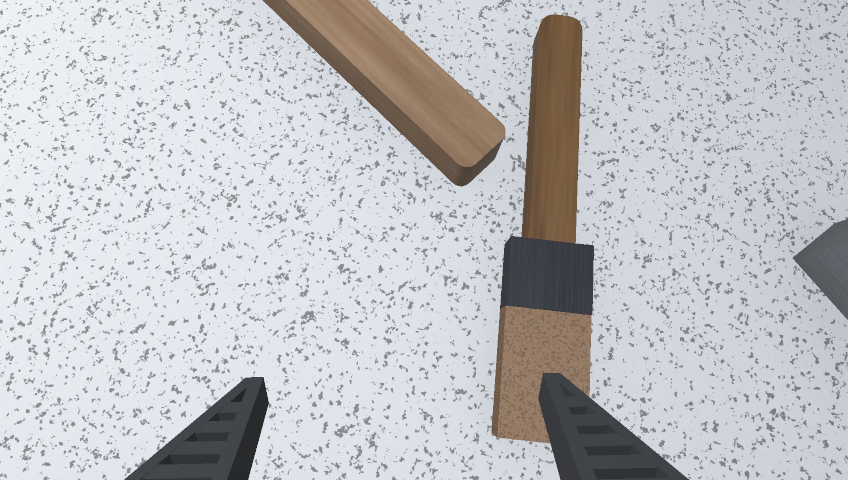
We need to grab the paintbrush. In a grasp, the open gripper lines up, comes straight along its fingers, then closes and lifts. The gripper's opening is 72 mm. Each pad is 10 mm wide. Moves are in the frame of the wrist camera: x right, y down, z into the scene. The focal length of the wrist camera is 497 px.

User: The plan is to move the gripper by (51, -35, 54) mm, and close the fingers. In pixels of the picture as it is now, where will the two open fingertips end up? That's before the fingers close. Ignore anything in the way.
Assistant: (450, 252) and (642, 251)

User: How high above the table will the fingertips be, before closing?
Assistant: 13 mm

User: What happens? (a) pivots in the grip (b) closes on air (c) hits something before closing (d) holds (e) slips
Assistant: d

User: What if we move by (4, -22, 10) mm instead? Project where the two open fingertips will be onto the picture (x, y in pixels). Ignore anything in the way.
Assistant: (291, 299) and (545, 297)

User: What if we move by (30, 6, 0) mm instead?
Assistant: (381, 411) and (653, 407)
